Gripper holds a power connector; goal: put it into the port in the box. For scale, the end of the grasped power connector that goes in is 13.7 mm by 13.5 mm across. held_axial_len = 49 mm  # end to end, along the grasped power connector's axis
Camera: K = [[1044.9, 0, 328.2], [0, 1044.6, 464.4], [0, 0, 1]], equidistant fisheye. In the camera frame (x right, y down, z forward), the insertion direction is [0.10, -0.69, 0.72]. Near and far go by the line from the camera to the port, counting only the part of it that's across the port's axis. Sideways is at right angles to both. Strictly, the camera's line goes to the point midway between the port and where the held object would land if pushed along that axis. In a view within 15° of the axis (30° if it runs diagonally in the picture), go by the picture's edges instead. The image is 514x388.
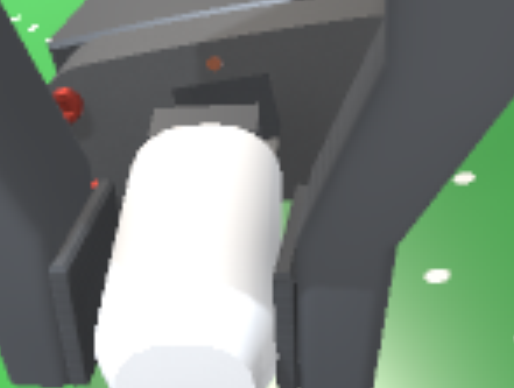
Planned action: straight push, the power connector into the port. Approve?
Not yet. Swing the power connector's tail end 8° to the left, pivoting on its tip. Roll it 11° anticlockwise, as seen from its tail end. Shift the power connector 1 mm to the right. Then slide it straight in.
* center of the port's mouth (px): (230, 124)
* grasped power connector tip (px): (209, 149)
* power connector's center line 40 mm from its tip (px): (189, 334)
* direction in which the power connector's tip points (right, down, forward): [-0.04, -0.72, 0.69]
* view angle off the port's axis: 27°
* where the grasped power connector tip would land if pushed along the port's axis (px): (222, 120)
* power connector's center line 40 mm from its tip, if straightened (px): (137, 322)
